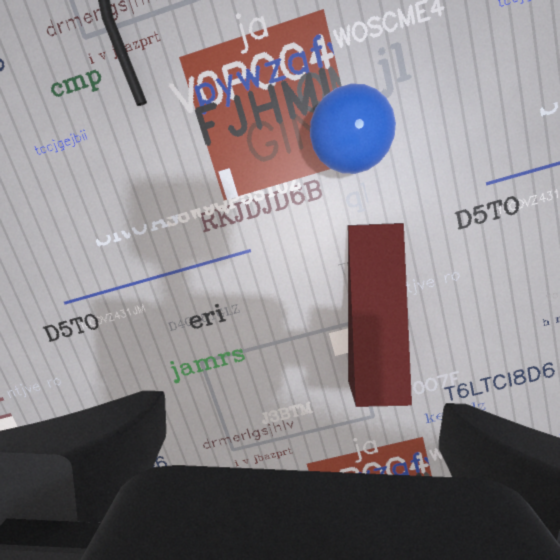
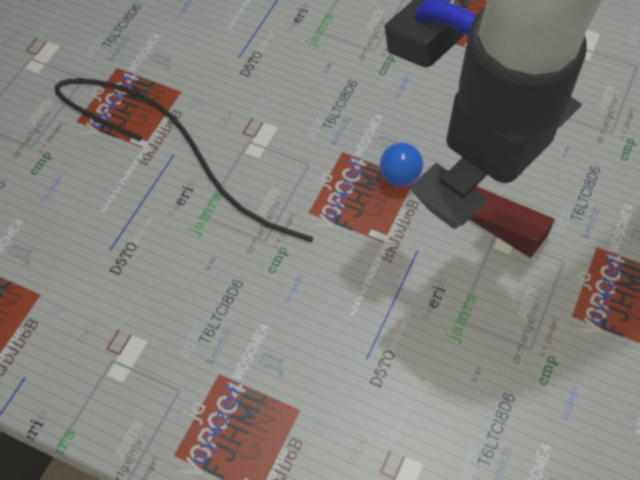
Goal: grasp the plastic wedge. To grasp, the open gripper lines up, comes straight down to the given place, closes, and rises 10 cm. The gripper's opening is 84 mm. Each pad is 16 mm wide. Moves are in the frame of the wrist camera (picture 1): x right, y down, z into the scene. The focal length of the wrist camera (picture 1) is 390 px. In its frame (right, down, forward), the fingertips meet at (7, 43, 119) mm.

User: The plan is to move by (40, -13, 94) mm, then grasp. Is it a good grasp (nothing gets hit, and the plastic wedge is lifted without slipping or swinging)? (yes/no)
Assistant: yes

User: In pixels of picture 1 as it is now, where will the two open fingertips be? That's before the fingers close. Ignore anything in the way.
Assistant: (288, 331) and (441, 337)

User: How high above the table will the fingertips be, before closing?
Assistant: 12 mm

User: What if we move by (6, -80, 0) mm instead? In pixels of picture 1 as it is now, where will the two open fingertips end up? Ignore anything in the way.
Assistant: (185, 151) and (460, 160)

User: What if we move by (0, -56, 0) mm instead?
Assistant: (165, 230) and (440, 240)

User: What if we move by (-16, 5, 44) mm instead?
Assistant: (158, 389) and (358, 397)

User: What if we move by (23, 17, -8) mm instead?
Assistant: (236, 482) and (532, 496)
